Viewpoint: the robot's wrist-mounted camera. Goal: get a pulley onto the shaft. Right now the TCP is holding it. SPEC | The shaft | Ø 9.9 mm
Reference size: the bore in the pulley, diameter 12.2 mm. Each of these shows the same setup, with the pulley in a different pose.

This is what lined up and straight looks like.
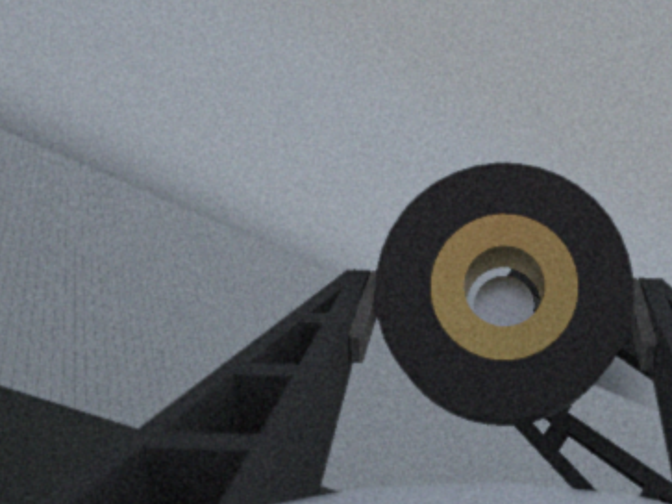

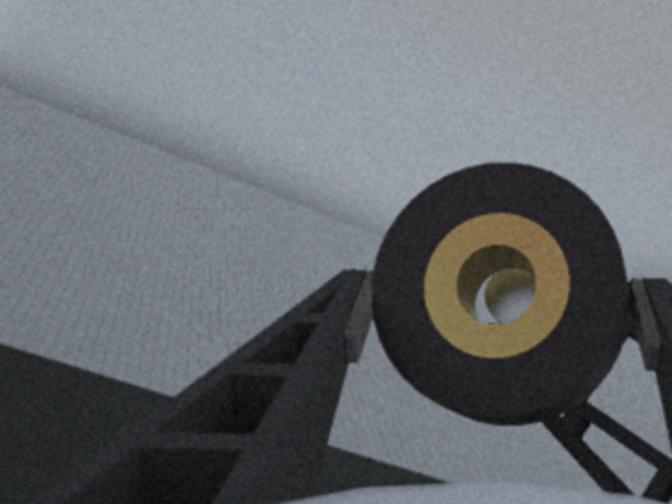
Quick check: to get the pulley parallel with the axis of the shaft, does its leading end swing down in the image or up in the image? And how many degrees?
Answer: Up, 1 deg
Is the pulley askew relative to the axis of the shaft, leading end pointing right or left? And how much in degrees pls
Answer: Right, 1 deg
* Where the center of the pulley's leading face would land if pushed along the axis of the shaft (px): [515, 309]
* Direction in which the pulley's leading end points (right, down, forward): [0.16, 0.34, 0.93]

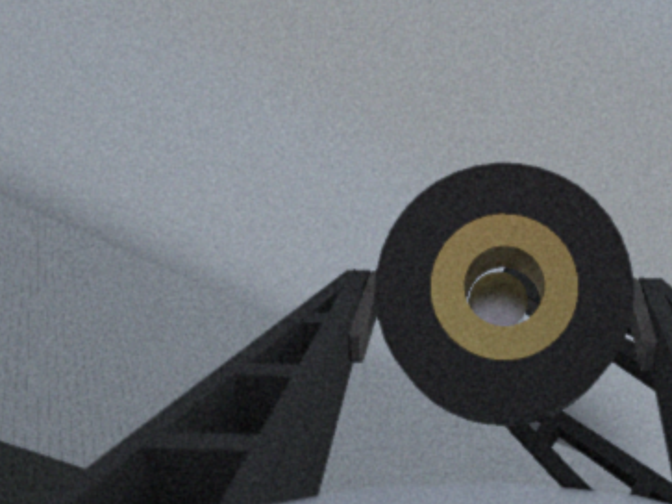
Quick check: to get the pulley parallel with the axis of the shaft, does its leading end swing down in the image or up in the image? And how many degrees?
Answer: Down, 3 deg
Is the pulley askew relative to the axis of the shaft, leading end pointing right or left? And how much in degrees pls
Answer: Right, 2 deg
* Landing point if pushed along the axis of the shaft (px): [503, 307]
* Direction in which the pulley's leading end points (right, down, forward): [-0.01, 0.33, 0.95]

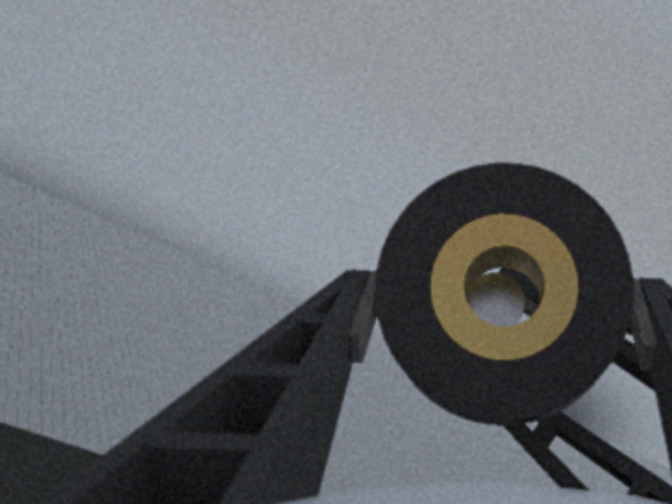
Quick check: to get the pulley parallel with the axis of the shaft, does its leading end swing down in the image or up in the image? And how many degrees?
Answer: Down, 2 deg
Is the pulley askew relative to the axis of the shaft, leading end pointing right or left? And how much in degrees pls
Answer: Right, 2 deg
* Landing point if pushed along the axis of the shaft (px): [503, 306]
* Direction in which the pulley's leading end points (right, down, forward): [-0.01, 0.33, 0.95]

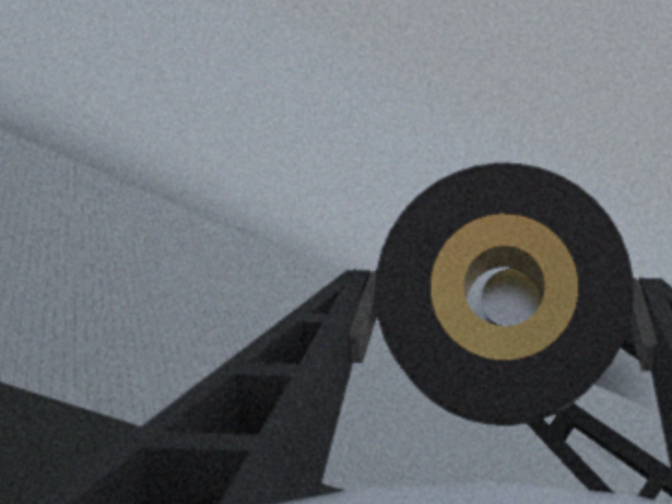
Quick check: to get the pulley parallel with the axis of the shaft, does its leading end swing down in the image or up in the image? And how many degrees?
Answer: 0 deg
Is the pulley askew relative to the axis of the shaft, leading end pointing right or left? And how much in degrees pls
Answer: 0 deg
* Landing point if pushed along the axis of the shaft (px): [503, 307]
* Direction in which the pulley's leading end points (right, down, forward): [-0.01, 0.33, 0.95]

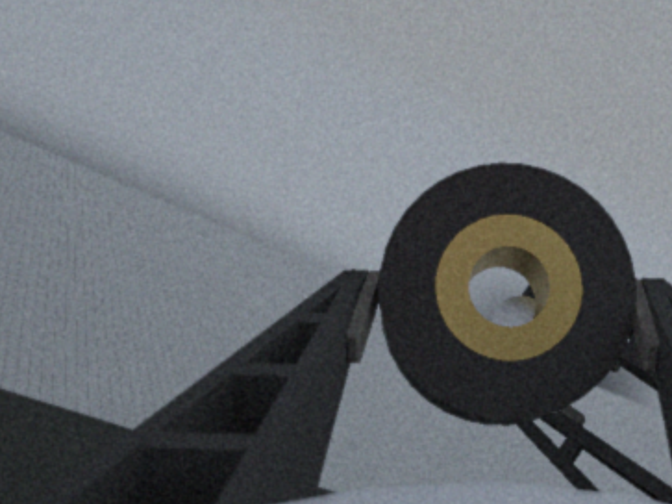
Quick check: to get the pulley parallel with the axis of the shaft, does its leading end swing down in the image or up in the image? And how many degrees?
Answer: 0 deg
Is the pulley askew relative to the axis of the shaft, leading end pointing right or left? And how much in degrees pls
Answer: Left, 6 deg
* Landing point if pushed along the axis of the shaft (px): [499, 312]
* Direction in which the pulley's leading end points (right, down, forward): [-0.11, 0.32, 0.94]

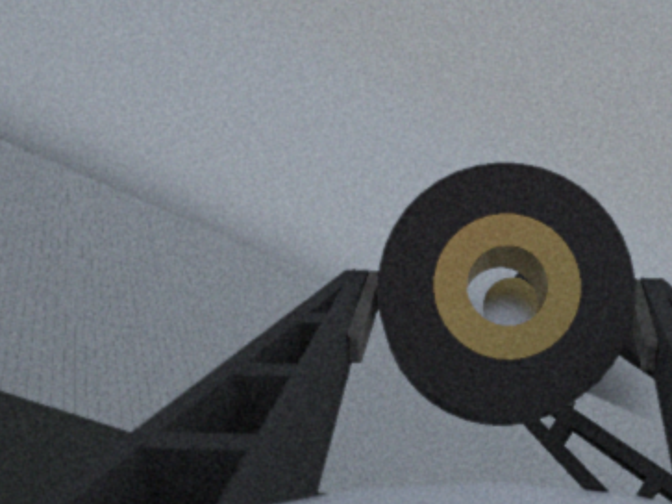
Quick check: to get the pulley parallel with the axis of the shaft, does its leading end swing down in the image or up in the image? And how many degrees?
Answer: 0 deg
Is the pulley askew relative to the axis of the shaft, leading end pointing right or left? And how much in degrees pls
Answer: Left, 4 deg
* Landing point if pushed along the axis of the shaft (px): [500, 313]
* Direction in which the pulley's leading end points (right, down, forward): [-0.08, 0.33, 0.94]

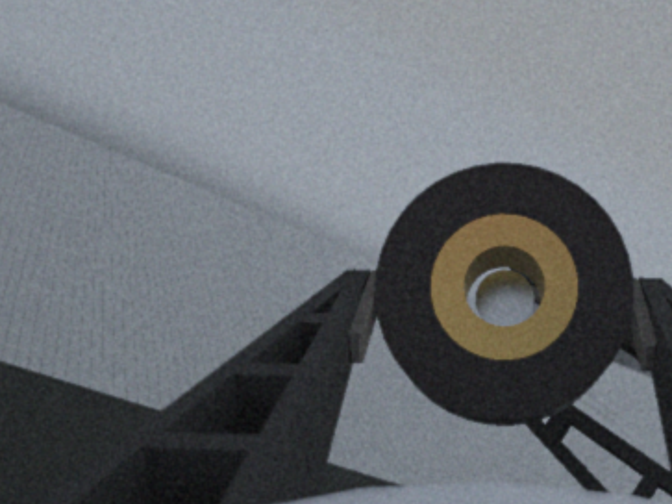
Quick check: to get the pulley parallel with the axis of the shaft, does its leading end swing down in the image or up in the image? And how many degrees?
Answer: Up, 1 deg
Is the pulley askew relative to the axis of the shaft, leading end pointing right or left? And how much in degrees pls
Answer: Left, 2 deg
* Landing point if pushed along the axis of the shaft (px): [504, 308]
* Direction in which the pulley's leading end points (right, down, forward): [-0.01, 0.33, 0.95]
